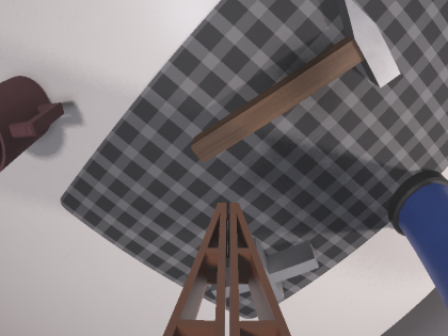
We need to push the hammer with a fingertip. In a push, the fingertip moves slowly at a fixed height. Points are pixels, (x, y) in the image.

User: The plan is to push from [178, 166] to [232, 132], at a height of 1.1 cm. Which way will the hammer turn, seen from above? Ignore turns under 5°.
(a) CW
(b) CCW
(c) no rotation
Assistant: c
